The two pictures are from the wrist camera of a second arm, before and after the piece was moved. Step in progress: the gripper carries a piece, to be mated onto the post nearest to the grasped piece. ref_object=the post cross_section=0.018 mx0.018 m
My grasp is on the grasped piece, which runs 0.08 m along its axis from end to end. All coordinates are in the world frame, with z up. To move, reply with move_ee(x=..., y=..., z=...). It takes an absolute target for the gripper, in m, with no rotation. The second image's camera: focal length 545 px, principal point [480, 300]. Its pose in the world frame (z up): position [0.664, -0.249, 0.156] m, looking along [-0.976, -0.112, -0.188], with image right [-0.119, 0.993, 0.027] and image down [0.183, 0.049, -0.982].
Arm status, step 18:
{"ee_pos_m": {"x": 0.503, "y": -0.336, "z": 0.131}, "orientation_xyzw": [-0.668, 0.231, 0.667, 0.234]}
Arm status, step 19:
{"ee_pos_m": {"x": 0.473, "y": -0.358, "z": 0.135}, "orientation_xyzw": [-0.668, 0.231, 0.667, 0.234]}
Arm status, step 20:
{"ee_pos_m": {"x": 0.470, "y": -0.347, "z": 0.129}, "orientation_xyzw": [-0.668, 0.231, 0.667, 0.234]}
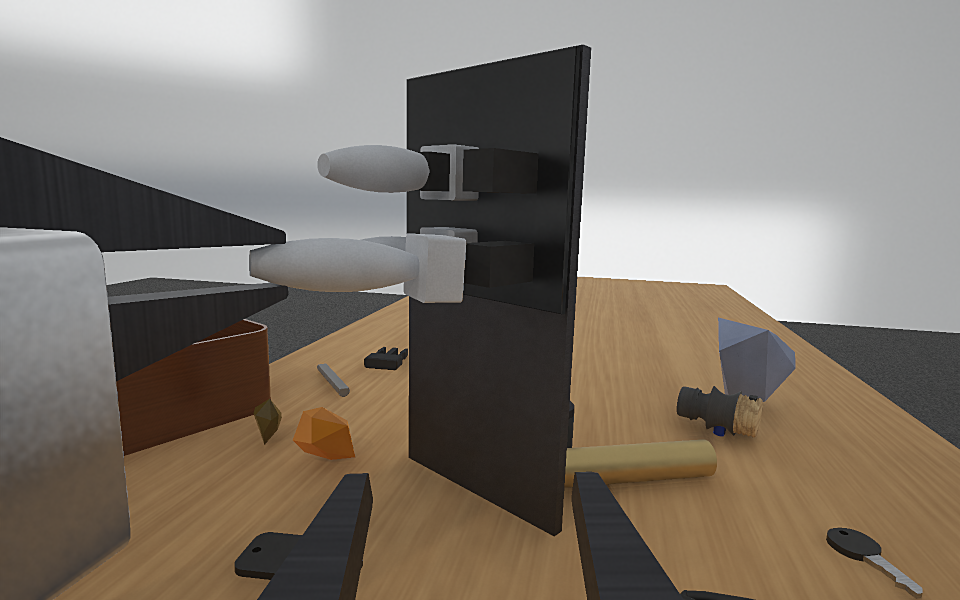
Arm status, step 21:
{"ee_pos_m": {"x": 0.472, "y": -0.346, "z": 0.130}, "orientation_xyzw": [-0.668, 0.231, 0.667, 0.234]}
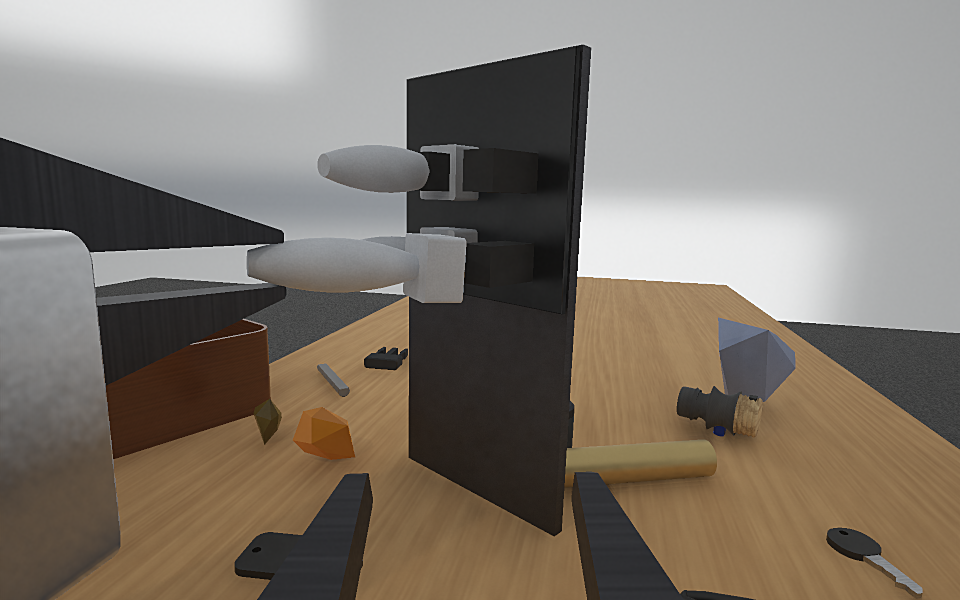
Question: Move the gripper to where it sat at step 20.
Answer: move_ee(x=0.470, y=-0.347, z=0.129)
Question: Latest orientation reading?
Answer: [-0.668, 0.231, 0.667, 0.234]
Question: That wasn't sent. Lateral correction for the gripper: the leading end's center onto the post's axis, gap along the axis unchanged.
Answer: move_ee(x=0.472, y=-0.346, z=0.130)
